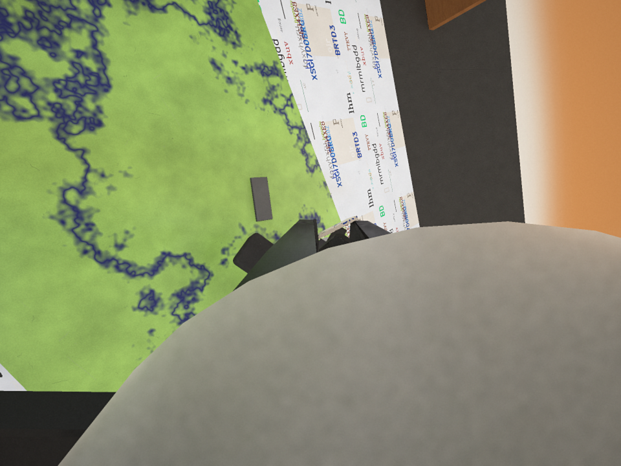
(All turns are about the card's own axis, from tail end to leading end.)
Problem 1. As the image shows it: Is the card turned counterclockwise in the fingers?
yes
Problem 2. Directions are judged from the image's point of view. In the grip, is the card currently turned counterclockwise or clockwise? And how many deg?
counterclockwise, 28°
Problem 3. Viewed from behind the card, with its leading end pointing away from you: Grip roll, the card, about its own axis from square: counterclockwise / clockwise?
counterclockwise
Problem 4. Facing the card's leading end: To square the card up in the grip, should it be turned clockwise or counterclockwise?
counterclockwise
